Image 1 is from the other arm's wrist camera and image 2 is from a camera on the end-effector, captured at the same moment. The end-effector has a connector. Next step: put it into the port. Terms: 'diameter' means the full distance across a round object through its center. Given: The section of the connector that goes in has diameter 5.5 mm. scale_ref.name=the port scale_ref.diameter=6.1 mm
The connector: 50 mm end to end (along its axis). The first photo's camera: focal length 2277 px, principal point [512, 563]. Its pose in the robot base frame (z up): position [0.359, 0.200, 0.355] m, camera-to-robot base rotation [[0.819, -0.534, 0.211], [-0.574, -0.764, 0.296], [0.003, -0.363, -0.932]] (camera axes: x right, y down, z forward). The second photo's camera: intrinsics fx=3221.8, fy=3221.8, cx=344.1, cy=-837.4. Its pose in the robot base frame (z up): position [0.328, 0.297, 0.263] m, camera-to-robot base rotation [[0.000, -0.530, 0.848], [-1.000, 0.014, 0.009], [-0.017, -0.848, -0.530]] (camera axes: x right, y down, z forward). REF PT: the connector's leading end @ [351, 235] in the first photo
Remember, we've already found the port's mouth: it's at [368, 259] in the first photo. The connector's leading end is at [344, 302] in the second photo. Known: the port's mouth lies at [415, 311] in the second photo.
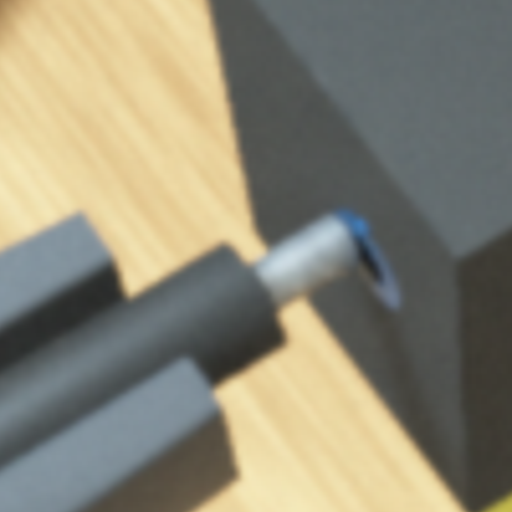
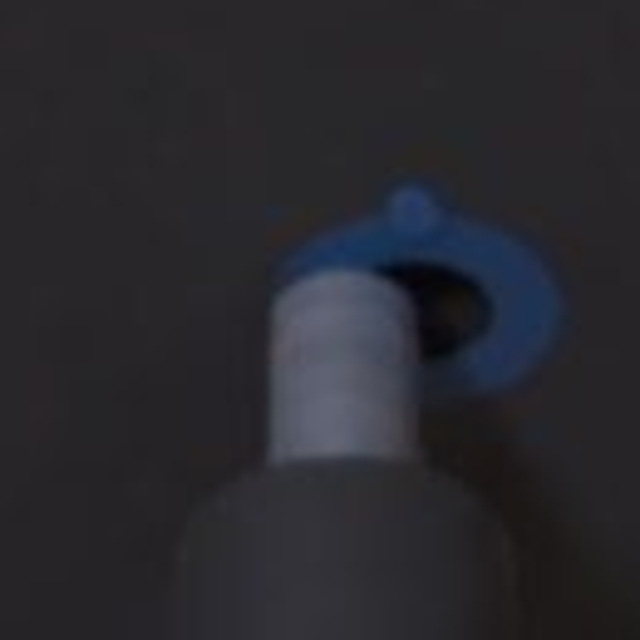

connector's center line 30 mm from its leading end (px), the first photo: [85, 396]
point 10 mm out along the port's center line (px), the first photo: [281, 312]
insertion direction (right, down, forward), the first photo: [0.82, -0.53, 0.21]
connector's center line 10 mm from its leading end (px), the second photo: [344, 534]
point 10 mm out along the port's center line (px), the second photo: [420, 543]
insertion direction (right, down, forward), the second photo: [0.00, -0.53, 0.85]
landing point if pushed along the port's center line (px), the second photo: [344, 299]
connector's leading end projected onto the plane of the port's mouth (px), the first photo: [352, 235]

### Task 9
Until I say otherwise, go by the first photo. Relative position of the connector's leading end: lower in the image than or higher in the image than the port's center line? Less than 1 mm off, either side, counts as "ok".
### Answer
higher

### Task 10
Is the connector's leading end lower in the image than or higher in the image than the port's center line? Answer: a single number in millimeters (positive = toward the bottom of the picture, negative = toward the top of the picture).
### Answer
-3

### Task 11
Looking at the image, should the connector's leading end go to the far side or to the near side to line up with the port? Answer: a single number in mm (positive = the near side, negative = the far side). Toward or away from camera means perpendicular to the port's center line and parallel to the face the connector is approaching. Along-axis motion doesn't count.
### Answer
1

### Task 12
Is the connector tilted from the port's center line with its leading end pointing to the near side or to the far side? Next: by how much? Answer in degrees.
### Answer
0°

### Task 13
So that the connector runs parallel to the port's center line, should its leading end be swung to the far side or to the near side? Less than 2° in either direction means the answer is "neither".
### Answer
neither
